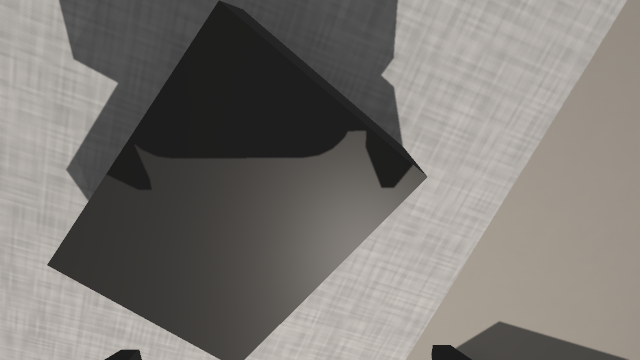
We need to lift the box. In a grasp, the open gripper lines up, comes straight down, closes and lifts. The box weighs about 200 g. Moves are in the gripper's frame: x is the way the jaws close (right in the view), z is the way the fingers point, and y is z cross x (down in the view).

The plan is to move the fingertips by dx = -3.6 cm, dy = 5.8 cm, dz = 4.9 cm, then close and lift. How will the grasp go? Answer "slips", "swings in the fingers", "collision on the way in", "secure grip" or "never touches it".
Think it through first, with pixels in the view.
Open fingertips: (133, 359) and (323, 356)
Their height above the table: 5.6 cm
Way in: clear.
Between the pads: nothing. They close 0.8 cm short of it.
Answer: never touches it
